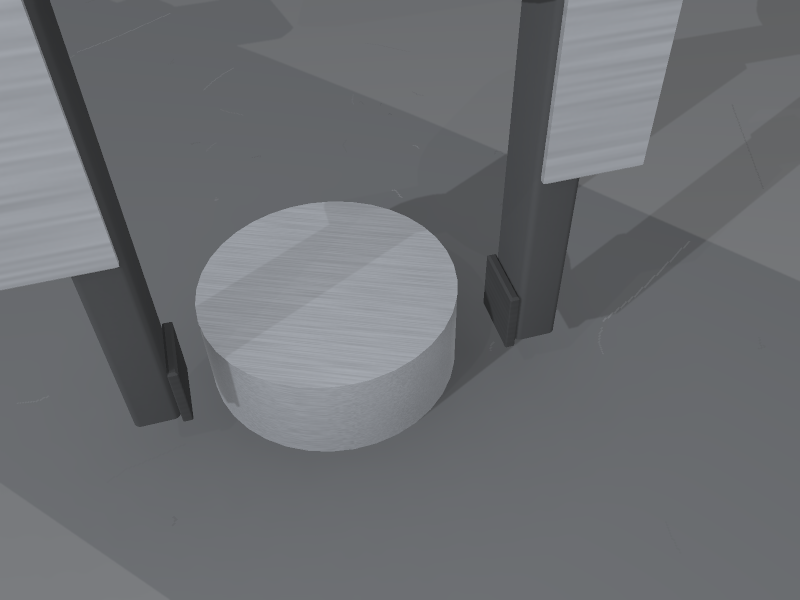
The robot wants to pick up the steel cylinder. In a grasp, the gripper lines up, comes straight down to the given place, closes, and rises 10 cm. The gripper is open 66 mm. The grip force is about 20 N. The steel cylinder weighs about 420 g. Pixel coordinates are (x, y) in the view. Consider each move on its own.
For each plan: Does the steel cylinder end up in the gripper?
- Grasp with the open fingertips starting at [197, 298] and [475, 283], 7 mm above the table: Yes.
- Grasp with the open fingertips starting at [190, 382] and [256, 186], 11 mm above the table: No.
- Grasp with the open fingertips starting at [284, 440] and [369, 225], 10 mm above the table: Yes.
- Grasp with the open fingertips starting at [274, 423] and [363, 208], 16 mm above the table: Yes.
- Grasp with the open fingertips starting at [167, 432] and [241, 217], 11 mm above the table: No.
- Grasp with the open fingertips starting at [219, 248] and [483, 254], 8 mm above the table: No.
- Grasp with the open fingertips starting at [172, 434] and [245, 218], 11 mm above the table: No.
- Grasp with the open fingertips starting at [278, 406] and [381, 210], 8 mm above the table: No.
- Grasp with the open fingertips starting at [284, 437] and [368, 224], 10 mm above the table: Yes.
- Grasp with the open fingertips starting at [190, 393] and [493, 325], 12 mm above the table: Yes.
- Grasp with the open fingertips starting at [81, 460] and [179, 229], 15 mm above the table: No.
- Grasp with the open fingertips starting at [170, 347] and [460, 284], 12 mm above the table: Yes.
